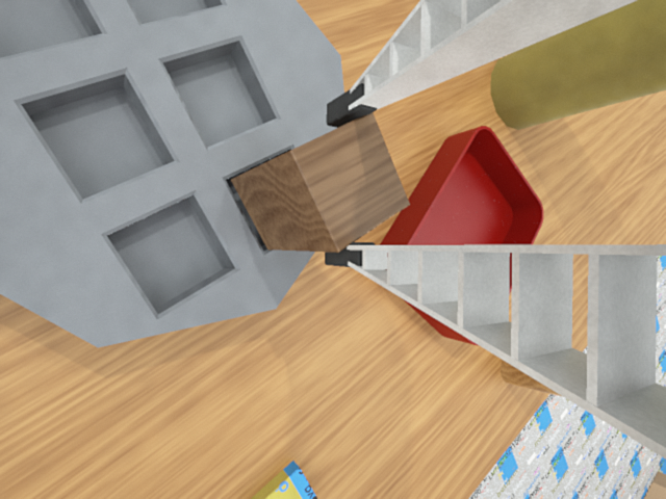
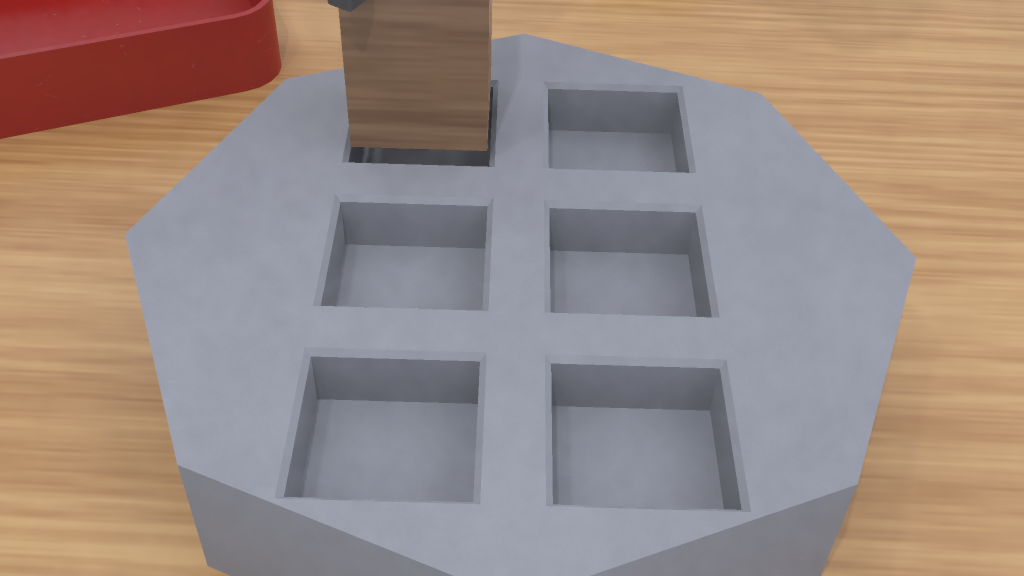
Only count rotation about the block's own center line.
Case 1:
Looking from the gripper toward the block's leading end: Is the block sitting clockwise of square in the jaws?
no

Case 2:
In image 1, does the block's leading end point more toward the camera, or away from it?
away

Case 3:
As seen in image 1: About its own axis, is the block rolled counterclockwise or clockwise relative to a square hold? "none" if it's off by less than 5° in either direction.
counterclockwise

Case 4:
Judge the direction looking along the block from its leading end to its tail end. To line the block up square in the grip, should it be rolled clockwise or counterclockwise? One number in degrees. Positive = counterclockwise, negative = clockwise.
30.0
